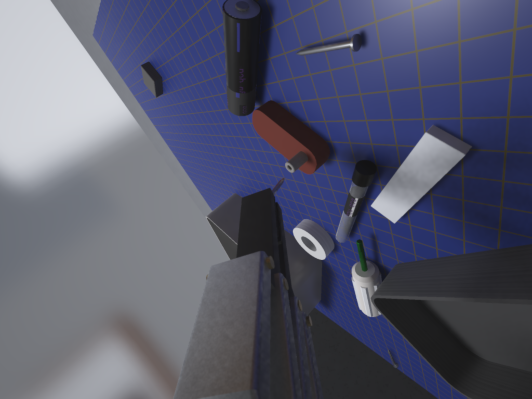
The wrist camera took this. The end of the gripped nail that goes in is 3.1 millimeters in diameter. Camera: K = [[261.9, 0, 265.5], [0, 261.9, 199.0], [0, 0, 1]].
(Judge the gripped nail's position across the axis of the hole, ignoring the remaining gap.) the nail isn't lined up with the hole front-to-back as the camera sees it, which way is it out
back, away from the camera
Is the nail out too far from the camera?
Yes
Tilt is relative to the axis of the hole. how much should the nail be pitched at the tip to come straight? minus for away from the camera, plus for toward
+13°
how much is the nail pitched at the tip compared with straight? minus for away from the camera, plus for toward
-13°
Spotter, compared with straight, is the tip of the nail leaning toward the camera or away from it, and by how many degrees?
Away from the camera, 13°
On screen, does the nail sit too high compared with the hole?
No
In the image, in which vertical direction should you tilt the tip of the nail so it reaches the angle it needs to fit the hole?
Down
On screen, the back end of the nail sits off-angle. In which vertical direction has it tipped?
Down
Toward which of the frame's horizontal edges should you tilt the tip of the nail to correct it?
Toward the bottom edge
